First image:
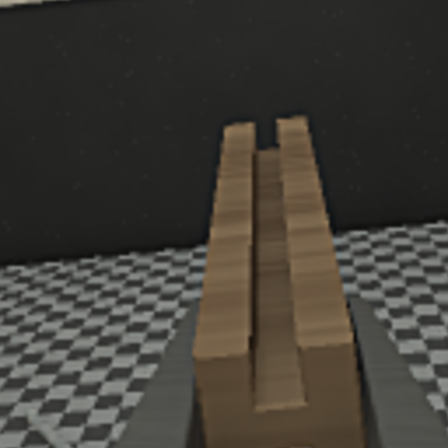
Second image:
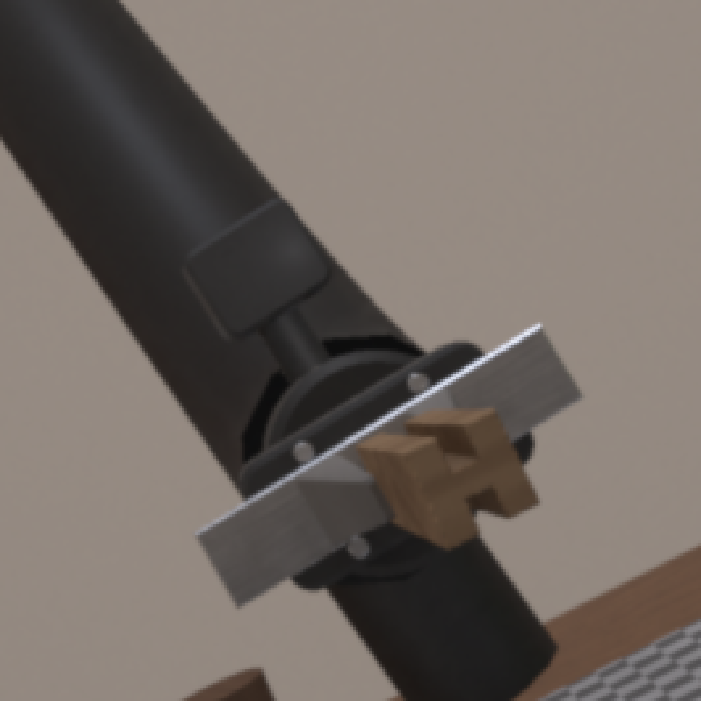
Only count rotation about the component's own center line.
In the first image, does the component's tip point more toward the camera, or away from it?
away

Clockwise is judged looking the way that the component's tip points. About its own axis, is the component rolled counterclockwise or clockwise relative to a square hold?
counterclockwise

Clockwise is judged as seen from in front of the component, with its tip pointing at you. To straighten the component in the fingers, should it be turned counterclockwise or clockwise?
counterclockwise

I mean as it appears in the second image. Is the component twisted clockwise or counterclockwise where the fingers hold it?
clockwise
